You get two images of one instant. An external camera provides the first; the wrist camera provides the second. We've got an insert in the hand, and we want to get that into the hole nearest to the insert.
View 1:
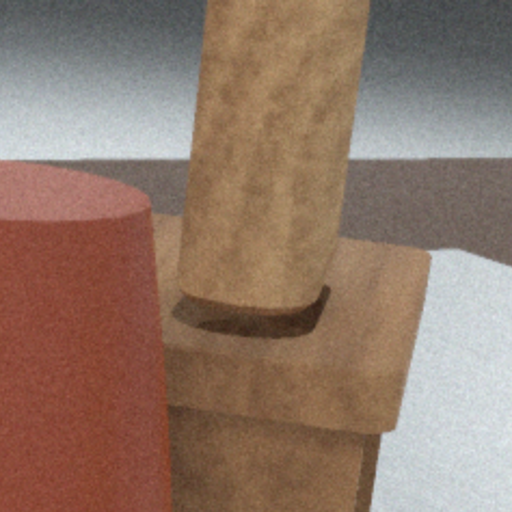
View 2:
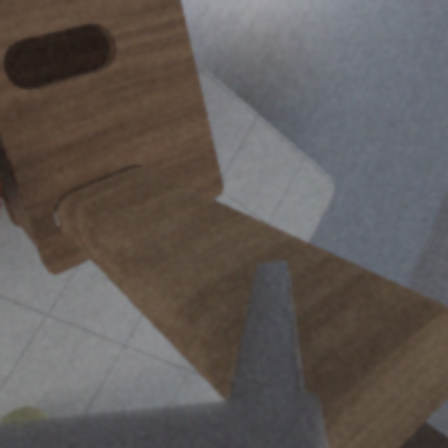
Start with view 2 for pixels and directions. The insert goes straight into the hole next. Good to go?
Yes. It's lined up and straight, so push it straight in.
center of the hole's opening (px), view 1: (254, 300)
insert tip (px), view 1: (256, 280)
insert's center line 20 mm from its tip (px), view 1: (276, 126)
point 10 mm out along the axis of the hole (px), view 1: (264, 225)
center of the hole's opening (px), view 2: (106, 198)
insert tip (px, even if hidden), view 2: (108, 199)
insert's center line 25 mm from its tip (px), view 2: (134, 217)
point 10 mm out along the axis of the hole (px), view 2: (115, 204)
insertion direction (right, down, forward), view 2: [-0.55, -0.11, 0.83]
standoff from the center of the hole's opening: 2.7 mm
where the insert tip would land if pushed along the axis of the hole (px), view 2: (106, 198)
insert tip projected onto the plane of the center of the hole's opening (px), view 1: (254, 300)
